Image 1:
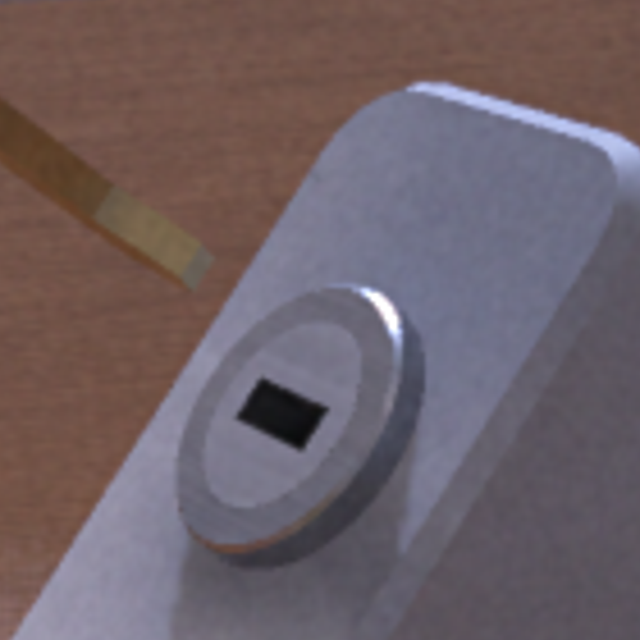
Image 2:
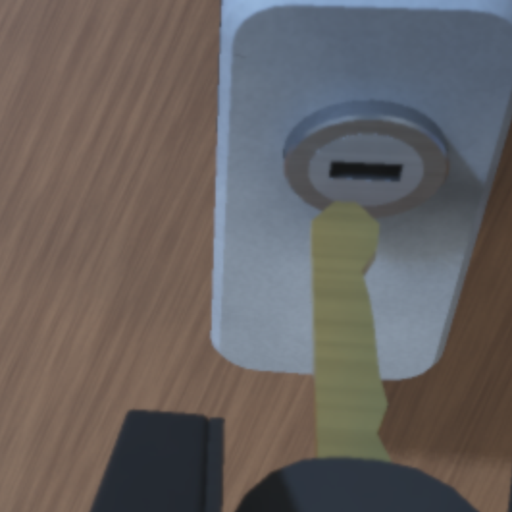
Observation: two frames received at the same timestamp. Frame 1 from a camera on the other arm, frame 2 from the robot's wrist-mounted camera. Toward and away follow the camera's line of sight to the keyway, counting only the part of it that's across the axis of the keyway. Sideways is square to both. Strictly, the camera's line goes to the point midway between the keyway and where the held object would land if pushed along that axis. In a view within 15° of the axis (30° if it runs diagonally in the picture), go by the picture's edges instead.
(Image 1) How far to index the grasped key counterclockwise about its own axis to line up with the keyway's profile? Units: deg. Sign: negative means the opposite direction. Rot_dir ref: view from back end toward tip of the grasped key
0

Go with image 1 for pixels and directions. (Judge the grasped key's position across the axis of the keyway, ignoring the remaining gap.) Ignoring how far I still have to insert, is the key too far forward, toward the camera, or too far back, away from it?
It's too far back.
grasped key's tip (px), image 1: (194, 272)
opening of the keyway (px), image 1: (281, 414)
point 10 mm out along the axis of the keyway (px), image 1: (177, 339)
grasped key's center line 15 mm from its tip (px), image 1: (30, 151)
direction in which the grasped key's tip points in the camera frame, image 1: [0.68, 0.49, 0.54]
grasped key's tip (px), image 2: (344, 208)
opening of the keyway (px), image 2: (365, 171)
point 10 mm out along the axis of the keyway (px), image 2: (369, 236)
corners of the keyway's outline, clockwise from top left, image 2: (330, 160), (403, 164), (399, 181), (328, 177)
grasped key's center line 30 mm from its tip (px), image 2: (356, 449)
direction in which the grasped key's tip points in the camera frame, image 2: [0.12, -0.71, 0.69]
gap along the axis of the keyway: 9.6 mm
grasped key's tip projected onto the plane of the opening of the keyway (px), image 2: (341, 146)
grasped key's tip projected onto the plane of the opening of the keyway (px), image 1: (292, 344)
